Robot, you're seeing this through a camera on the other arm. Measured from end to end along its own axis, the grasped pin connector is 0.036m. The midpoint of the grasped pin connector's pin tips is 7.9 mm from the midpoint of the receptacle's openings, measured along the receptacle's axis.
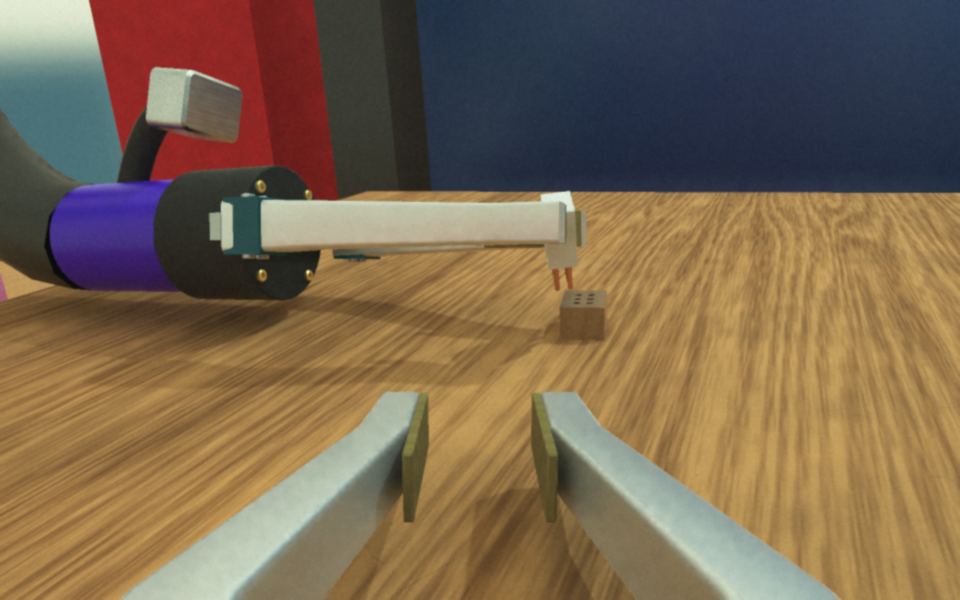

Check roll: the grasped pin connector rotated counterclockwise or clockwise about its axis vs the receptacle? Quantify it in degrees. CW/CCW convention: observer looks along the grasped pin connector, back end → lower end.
counterclockwise, 12°
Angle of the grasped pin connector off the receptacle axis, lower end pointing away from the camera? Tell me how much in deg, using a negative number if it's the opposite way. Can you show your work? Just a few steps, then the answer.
If it were straight, the grasped pin connector would be seen about 74° from end-on
It's seen about 56° from end-on
Its back end leans 74 - 56 = 18° towards the camera, so its lower end points away from the camera
Answer: 18
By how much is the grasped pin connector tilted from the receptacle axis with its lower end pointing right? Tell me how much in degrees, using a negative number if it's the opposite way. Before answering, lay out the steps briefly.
Lower end at [562, 281]
10 mm back along its center line: [561, 260]
If it were straight, that would be at [561, 257]
The difference has a component of 0.7 px left
At about 2.56 px/mm, that's 0.7 / 2.56 = 0.3 mm
Its back end leans asin(0.3 / 10) = 2° that way, so its lower end points right
Answer: 2
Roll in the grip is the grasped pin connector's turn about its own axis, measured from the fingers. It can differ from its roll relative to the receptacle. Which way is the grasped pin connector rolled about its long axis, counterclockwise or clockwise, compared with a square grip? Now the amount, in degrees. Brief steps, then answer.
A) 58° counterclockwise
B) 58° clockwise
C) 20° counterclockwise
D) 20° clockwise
Across its lower end, its midline runs from [554, 282] to [570, 280]
Square in the fingers, that would run from [554, 280] to [570, 282]
So it's rolled about 20° counterclockwise
Answer: C
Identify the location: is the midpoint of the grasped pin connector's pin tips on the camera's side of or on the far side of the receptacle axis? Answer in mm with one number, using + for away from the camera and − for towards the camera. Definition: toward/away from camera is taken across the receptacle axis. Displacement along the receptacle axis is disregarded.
-1.7
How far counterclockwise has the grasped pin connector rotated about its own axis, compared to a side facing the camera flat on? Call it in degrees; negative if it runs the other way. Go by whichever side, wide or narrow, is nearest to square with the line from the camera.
4
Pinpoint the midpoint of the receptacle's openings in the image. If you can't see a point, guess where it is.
[583, 298]
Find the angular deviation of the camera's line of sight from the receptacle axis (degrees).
72°
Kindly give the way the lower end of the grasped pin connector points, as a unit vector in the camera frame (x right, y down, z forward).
[0.13, 0.81, 0.57]
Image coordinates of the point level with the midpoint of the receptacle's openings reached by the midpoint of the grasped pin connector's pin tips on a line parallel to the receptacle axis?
[563, 300]
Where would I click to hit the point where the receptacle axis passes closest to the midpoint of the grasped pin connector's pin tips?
[583, 279]
